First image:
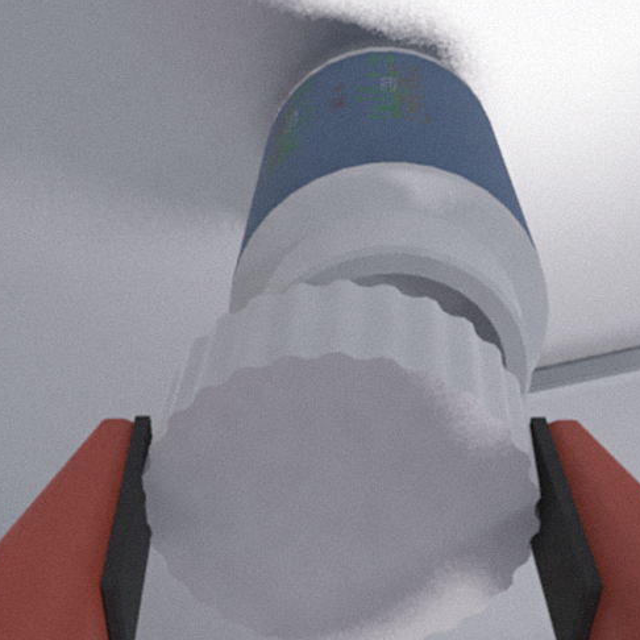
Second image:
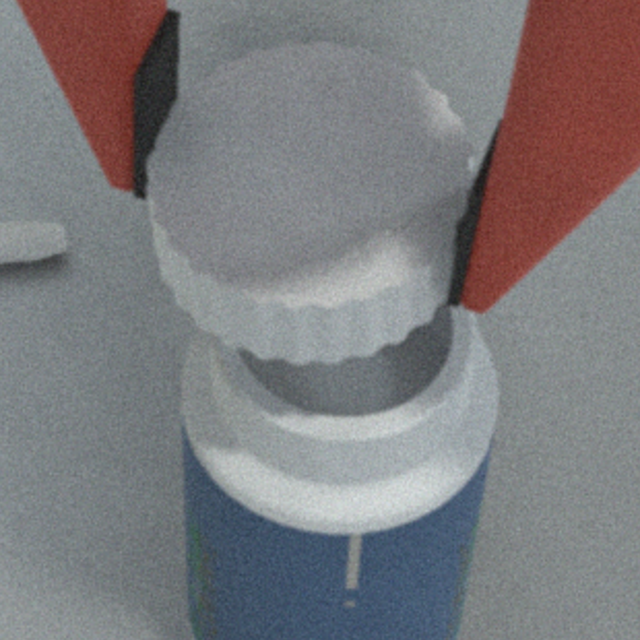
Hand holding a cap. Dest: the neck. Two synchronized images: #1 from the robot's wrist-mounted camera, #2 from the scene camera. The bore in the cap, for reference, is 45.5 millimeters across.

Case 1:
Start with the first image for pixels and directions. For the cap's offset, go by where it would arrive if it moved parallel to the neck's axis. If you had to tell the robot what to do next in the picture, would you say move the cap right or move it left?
I'd say move it right.

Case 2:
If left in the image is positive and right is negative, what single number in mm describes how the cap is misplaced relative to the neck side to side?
+6.8 mm

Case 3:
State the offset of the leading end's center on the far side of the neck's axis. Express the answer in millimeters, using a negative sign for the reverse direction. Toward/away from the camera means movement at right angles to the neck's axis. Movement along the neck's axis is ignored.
-2.3

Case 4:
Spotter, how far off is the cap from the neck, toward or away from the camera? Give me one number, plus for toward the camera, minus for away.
+2.3 mm

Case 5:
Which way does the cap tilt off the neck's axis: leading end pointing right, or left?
Right

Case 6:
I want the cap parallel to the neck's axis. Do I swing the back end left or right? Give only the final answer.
Right

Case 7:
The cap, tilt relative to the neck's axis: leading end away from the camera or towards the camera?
Towards

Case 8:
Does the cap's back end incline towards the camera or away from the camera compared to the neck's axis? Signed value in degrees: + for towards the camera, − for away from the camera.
-4
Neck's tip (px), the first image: (389, 380)
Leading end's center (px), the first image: (343, 440)
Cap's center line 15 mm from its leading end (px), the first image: (337, 514)
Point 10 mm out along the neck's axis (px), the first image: (390, 415)
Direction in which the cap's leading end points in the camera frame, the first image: [0.08, -0.63, 0.77]
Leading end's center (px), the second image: (312, 230)
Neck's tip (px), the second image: (343, 325)
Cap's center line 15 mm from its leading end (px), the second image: (309, 174)
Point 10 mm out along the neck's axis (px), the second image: (346, 289)
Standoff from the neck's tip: 20.1 mm
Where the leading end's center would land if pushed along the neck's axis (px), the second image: (308, 304)
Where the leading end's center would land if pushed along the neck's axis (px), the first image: (345, 368)
